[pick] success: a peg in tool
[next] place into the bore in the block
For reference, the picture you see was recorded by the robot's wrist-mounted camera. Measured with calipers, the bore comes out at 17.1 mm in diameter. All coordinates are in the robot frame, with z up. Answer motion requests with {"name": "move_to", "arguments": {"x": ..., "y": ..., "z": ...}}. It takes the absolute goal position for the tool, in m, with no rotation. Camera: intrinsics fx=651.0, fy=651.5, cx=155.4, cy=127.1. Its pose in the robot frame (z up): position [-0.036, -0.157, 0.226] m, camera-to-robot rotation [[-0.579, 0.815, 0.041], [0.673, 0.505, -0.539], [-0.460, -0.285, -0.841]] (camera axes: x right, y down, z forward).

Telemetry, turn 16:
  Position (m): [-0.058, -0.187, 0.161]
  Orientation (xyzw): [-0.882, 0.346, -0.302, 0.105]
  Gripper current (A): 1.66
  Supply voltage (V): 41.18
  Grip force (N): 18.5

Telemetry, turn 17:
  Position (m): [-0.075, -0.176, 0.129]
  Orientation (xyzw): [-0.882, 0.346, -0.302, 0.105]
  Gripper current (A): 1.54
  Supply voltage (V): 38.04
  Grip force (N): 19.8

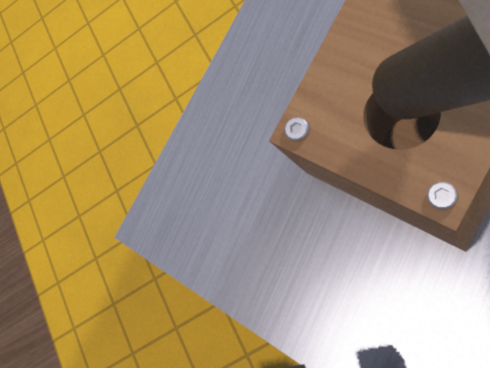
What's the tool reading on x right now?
-0.075 m
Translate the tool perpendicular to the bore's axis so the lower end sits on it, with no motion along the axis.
{"name": "move_to", "arguments": {"x": -0.071, "y": -0.176, "z": 0.129}}
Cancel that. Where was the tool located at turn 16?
[-0.058, -0.187, 0.161]
